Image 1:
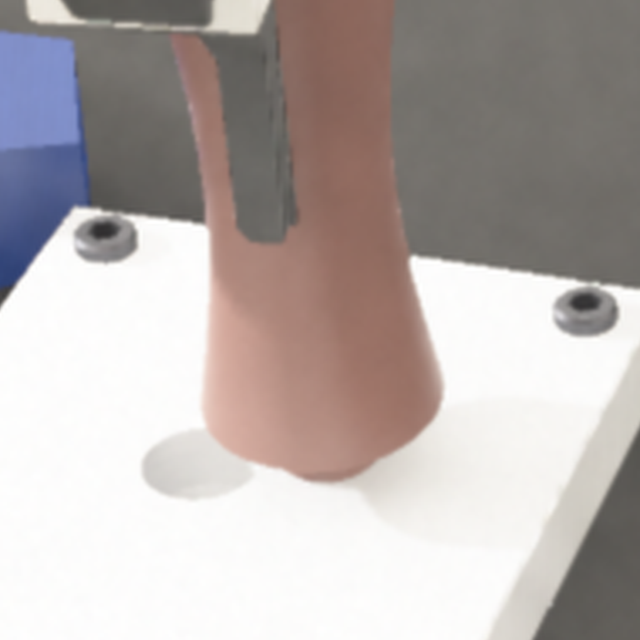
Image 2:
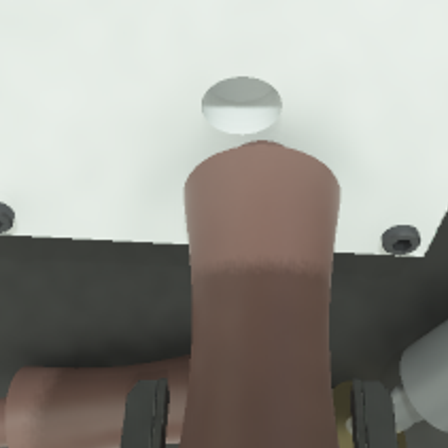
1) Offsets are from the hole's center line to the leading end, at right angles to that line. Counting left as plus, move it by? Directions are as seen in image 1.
10.9 mm

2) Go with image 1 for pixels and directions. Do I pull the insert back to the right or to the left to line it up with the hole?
left

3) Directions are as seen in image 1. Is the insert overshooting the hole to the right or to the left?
right

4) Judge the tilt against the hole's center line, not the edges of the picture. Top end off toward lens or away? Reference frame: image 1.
toward

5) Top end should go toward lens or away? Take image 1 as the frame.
away
